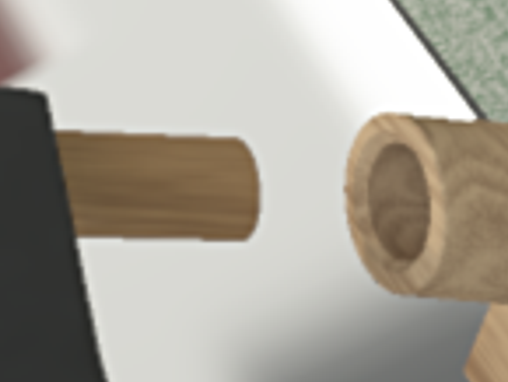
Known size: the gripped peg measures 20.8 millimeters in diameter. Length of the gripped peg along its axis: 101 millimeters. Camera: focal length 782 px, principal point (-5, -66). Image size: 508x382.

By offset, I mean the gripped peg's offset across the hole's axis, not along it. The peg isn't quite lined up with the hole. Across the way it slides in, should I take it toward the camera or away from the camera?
toward

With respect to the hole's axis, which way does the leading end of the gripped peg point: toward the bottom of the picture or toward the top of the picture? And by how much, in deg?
3° up

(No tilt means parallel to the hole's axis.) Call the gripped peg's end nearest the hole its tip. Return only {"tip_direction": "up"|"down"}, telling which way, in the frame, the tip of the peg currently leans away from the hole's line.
{"tip_direction": "up"}

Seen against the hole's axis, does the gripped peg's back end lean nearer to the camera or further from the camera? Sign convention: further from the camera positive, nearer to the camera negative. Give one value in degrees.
-3

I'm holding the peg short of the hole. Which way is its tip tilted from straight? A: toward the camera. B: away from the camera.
B
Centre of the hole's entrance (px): (388, 199)
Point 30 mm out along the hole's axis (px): (230, 184)
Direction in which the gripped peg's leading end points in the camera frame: [0.99, 0.07, 0.14]
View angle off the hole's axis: 59°
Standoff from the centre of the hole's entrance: 20 mm
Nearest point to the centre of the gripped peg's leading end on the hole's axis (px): (281, 189)
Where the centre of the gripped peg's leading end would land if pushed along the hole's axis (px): (331, 197)
